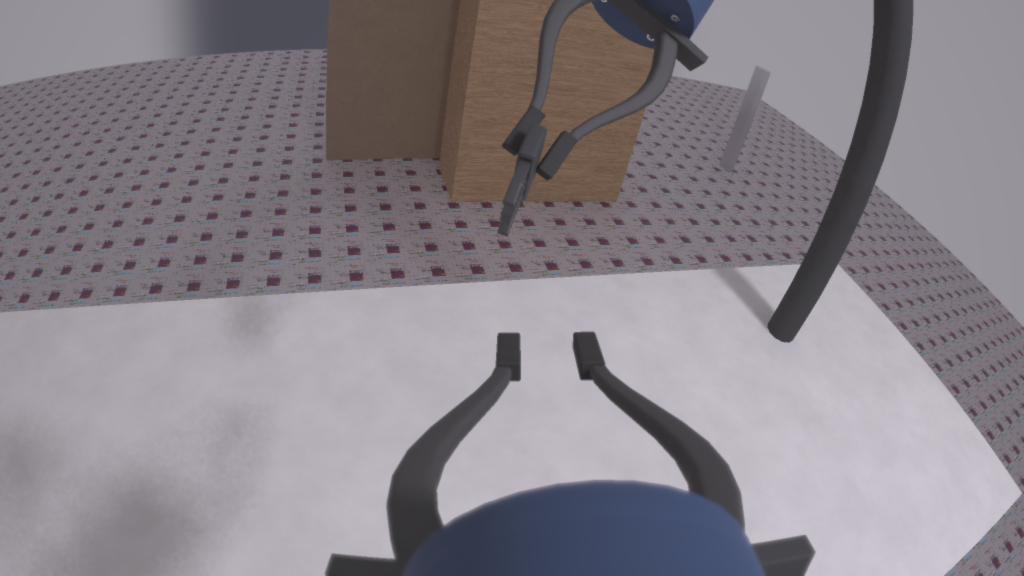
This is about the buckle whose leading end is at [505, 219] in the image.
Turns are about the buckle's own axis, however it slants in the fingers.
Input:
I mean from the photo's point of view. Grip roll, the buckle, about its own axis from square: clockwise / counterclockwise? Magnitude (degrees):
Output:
Counterclockwise, 20 deg
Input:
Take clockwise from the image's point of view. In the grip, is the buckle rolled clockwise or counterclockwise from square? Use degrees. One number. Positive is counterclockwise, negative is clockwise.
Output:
20
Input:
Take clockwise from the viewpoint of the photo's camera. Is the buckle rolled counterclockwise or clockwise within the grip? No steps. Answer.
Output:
Counterclockwise
